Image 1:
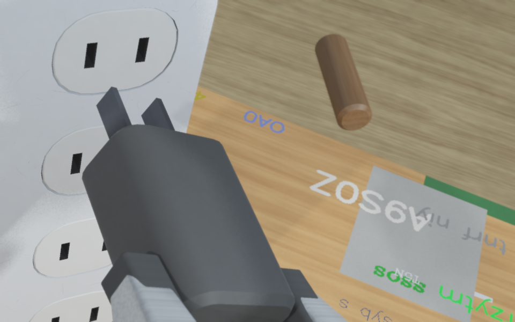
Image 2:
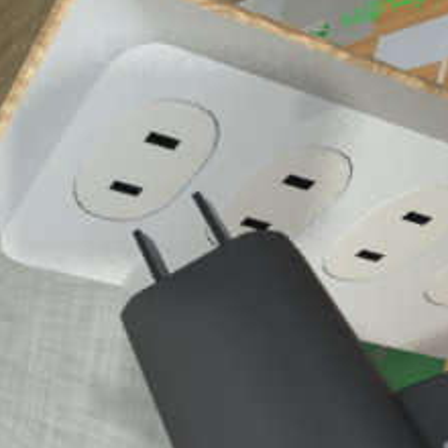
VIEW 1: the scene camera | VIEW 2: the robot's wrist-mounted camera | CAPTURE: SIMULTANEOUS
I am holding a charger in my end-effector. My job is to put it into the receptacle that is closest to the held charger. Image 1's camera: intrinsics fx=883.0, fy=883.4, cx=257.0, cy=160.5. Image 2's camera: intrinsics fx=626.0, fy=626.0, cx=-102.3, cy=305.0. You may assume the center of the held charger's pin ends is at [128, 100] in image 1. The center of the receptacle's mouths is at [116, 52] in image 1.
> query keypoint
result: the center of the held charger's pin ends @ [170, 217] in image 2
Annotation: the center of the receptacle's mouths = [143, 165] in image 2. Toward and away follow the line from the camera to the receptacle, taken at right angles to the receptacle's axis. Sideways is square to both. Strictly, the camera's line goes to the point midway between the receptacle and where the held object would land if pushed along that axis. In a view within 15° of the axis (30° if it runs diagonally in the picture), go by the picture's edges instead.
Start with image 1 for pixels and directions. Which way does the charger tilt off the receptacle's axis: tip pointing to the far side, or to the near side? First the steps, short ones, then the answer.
If it were straight, the charger would be seen about 47° from end-on
It's seen about 52° from end-on
Its rear end leans 52 - 47 = 5° to the far side, so its tip points to the near side
Answer: Near side
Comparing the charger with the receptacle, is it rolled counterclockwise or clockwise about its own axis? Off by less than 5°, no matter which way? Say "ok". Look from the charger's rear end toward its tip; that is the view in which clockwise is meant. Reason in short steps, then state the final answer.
Across its tip, its midline runs from [121, 109] to [136, 91]
Matched to the receptacle, that would run from [126, 110] to [131, 91]
So it's rolled about 24° clockwise
Answer: Clockwise
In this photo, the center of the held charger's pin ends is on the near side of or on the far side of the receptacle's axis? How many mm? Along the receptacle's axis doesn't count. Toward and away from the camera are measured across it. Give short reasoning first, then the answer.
Image 1: tip at [128, 100], receptacle at [116, 52]
Image 2: tip at [170, 217], receptacle at [143, 165]
Let g be the gap along the axis, d the offset away from image 1's camera, and s the offset to the right in image 1
s ≈ -3.0 mm
In image 1 it looks 10.6 mm out along the axis: 0.7 g + 0.72 d + 0.01 s = 10.6
In image 2 it looks 0.5 mm across the axis (right is positive): 0.92 d + 0.4 s = 0.5
Solving: g = 13.3 mm, d = 1.8 mm
Answer: Far side, 1.8 mm
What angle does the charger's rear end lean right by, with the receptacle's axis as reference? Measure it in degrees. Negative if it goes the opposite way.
-5
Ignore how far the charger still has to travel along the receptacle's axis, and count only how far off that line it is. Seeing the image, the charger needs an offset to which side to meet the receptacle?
The right
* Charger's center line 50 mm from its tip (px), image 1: [205, 286]
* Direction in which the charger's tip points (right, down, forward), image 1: [-0.38, -0.77, 0.52]
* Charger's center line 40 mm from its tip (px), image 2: [264, 396]
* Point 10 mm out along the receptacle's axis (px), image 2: [158, 196]
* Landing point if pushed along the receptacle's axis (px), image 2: [151, 175]
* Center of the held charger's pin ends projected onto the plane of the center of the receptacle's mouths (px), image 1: [108, 63]
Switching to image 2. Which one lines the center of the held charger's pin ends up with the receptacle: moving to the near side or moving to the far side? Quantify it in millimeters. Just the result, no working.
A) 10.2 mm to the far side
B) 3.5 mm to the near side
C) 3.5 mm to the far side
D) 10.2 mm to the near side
B
